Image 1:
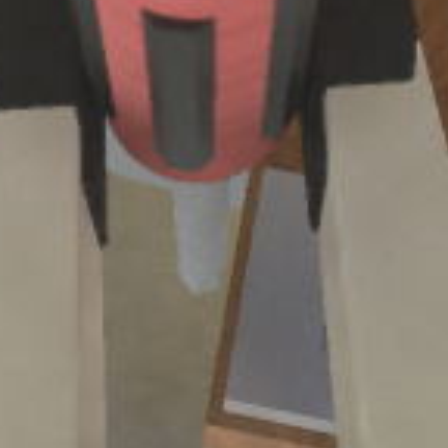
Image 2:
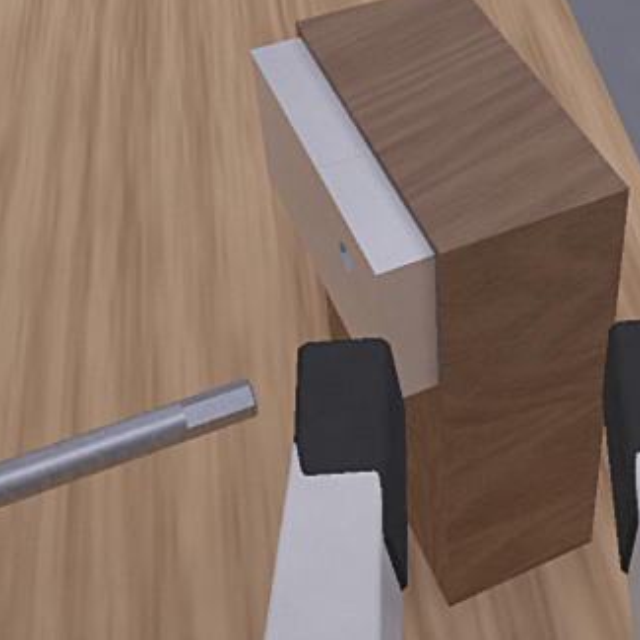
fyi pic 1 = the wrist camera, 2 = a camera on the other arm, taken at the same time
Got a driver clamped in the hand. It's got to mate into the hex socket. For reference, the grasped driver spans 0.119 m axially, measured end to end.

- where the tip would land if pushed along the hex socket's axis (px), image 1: [200, 310]
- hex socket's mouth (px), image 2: [345, 257]

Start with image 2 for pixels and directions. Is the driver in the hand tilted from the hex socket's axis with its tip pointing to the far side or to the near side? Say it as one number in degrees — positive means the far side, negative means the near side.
2

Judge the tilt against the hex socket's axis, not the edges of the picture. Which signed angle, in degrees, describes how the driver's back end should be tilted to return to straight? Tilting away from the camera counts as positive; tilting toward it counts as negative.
+2°
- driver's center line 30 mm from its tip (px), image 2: [37, 471]

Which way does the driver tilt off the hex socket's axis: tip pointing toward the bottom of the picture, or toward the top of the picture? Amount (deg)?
down, 1 degree
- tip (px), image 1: [202, 272]
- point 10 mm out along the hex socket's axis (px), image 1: [348, 326]
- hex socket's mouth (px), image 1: [341, 342]
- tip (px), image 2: [252, 396]
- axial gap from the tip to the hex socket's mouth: 21.9 mm

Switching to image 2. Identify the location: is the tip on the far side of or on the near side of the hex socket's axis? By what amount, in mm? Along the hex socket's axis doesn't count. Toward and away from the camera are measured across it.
near side, 12.7 mm
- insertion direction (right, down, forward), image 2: [0.89, -0.27, 0.37]
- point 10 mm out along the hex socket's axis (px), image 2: [286, 277]
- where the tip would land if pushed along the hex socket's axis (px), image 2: [392, 344]

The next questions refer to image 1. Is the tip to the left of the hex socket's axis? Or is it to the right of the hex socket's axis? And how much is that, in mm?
left, 19.4 mm

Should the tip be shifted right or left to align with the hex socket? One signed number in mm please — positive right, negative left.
19.4
